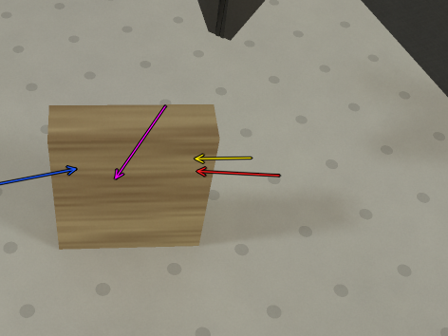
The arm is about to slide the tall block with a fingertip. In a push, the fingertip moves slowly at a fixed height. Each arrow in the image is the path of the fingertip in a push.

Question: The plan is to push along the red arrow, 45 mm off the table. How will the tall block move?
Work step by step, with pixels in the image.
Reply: The push goes from (279, 175) to (197, 171).
In the image, it goes mostly left.
The center of mass is at (130, 182). Projected to the push's height, it's at (131, 165).
The push's line passes through the center of mass.
Pushing left, through the center of mass, slides it with almost no turn.
Answer: It slides along with almost no turn.
